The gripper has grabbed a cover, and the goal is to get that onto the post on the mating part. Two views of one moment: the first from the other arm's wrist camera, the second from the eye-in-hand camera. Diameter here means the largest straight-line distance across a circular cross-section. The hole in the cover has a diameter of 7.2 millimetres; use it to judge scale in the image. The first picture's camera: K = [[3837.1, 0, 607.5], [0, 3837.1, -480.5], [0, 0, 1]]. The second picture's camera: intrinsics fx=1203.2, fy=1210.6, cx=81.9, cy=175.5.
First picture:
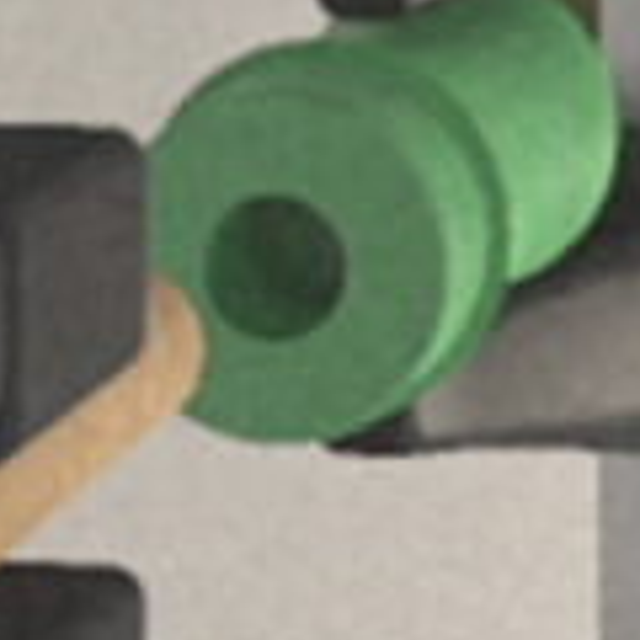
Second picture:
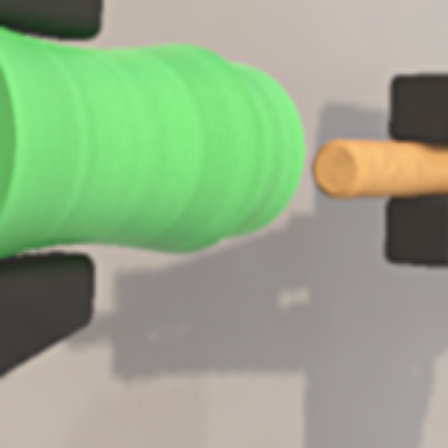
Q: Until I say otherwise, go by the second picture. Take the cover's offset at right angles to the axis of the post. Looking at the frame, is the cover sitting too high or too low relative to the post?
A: Too high
